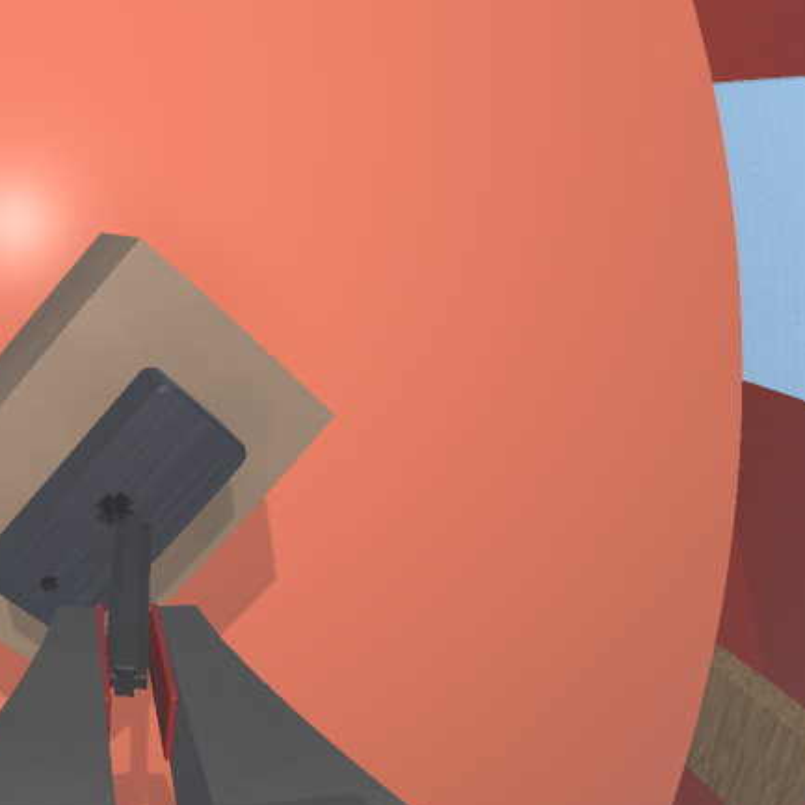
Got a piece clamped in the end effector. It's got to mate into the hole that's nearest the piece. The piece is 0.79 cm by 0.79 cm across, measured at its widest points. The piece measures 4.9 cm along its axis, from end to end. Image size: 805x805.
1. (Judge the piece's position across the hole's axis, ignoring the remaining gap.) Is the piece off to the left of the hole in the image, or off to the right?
It's off to the right.
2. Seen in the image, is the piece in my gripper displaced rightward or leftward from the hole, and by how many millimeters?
Rightward, 2.7 mm
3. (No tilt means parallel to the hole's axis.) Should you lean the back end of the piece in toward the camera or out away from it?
toward
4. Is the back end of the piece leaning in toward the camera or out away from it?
away
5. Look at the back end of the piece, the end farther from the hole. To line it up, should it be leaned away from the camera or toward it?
Toward it
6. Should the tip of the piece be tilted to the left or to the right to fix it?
The tip should be tilted to the left.
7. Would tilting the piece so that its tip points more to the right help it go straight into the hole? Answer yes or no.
no
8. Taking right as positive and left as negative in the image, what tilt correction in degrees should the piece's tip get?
-13°
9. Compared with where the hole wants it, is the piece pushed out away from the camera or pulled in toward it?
Pulled in
